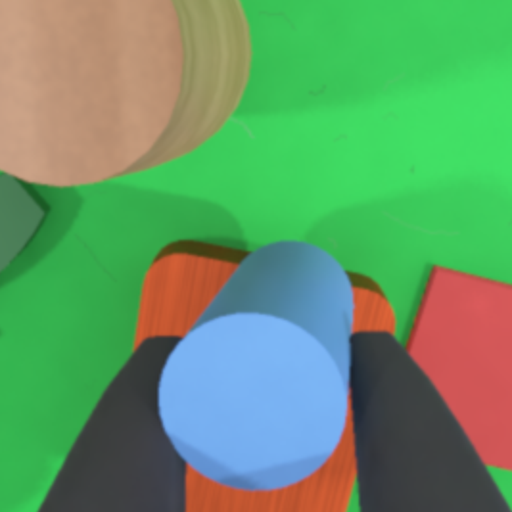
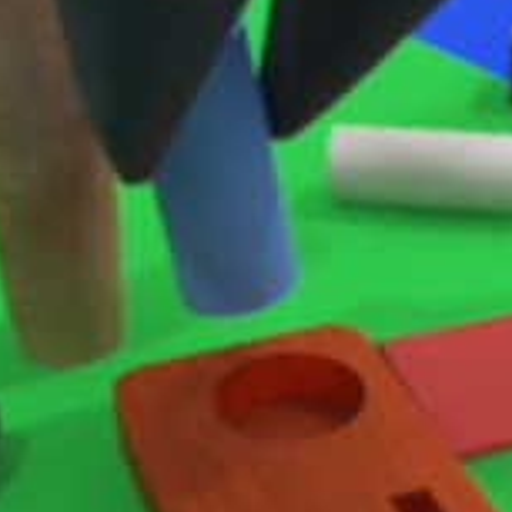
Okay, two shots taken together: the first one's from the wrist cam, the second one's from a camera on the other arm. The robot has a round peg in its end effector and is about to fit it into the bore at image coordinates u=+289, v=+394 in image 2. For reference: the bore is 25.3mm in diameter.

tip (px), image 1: (290,303)
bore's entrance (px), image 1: (282,374)
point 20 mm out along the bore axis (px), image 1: (285,420)
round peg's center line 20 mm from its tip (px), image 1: (277,338)
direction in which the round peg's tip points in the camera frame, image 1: [0.09, -0.34, 0.94]
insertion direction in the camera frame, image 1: [-0.03, -0.39, 0.92]
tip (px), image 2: (238,283)
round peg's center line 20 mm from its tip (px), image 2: (214,180)
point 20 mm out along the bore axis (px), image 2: (283,290)
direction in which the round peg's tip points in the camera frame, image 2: [0.16, 0.85, 0.51]
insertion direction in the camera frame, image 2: [0.03, 0.87, 0.50]
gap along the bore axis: 13 mm
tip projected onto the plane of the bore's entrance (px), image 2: (243,346)
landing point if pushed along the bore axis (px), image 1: (287,283)

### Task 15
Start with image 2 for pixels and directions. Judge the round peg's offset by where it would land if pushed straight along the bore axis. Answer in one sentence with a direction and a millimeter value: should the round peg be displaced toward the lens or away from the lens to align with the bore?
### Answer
It should be displaced 15 mm toward the lens.

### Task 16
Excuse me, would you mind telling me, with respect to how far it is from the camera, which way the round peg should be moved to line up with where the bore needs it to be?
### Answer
Nearer the camera

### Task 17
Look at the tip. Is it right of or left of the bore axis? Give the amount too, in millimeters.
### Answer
7 mm left

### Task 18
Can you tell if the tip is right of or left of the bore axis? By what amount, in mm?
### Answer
7 mm left

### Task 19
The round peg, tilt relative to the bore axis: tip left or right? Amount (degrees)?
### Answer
8 deg right

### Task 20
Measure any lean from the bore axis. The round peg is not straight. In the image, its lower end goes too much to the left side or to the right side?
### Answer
right

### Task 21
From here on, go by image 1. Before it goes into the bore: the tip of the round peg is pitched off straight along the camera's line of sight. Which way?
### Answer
Away from the lens

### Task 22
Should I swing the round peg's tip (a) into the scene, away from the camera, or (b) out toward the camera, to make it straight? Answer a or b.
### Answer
b
